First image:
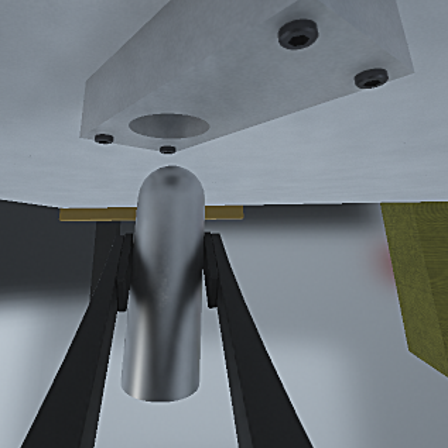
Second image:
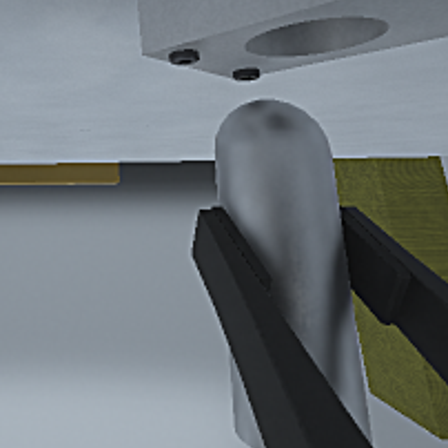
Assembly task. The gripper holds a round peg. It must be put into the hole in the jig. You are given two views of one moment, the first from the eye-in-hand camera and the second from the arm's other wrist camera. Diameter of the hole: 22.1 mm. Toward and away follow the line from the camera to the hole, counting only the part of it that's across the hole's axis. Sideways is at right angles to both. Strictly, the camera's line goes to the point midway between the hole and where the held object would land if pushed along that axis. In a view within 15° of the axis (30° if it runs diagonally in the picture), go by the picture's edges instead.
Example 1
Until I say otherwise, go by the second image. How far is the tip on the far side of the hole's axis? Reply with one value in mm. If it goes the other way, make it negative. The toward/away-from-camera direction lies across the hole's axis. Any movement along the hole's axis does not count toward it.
18.0
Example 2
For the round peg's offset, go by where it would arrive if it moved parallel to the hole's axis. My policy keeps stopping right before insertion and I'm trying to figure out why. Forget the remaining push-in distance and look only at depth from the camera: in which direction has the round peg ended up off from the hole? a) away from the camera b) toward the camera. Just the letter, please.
a
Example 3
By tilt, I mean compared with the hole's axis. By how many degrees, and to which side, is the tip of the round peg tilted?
3° to the right
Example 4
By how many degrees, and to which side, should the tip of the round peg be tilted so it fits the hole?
3° to the left
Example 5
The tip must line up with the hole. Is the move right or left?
right
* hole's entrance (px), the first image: (169, 127)
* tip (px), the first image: (173, 166)
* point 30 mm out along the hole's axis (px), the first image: (167, 244)
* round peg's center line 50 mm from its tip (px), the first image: (162, 343)
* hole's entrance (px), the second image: (312, 39)
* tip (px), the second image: (265, 100)
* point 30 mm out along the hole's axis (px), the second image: (351, 224)
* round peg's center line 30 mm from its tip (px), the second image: (281, 258)
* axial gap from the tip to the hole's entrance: 6.8 mm
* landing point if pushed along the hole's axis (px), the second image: (259, 69)
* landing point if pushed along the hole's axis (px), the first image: (173, 146)
